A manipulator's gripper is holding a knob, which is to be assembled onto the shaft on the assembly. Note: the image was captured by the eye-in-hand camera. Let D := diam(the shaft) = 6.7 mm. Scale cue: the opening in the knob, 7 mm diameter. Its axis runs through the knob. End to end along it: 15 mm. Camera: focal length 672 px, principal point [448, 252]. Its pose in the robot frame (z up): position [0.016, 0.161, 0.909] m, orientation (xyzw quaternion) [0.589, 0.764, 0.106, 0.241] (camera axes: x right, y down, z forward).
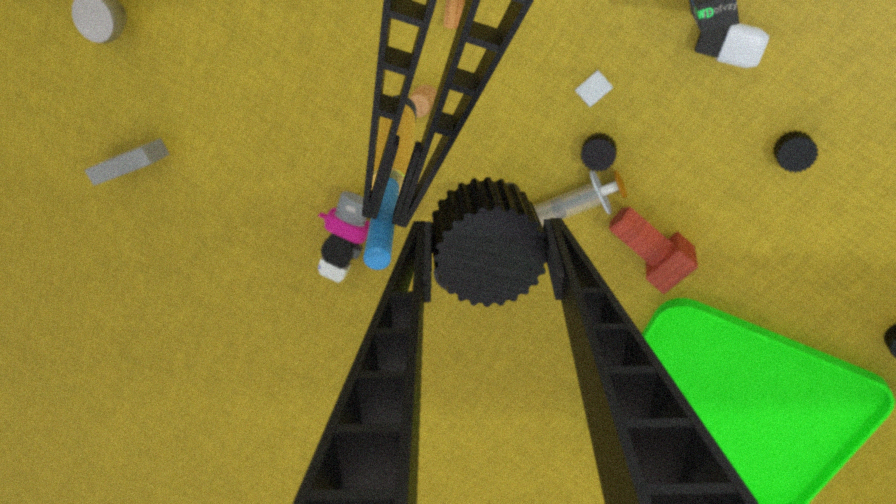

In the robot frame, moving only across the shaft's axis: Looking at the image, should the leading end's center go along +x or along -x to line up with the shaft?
+x
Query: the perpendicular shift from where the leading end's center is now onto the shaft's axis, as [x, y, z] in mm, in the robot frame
[17.0, -22.2, 5.3]
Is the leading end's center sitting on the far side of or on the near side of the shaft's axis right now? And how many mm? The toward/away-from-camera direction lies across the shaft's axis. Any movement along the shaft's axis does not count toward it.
near side, 13.6 mm
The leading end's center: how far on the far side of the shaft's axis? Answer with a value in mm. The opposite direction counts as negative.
-13.6
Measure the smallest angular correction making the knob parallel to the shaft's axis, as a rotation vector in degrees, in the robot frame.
[4, 3, -1]
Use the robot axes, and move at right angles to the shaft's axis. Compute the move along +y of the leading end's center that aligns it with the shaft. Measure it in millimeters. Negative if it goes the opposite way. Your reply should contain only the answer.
-22.2
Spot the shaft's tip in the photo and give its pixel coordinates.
[376, 260]
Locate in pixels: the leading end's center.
[483, 226]
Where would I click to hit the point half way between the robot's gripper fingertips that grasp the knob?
[487, 231]
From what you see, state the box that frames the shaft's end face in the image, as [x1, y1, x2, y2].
[366, 251, 387, 269]
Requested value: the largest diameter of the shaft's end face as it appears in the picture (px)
21 px
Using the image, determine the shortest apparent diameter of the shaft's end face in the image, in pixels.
18 px
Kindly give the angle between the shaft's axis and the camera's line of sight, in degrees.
34°
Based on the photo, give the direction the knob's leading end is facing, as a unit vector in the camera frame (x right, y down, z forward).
[-0.08, -0.50, 0.86]
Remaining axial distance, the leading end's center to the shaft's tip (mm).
4.6 mm
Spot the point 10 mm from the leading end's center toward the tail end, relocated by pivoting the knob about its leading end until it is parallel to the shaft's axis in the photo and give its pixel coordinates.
[485, 249]
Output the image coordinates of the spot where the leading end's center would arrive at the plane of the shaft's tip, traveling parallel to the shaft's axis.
[482, 216]
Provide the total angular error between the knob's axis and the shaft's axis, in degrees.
5°
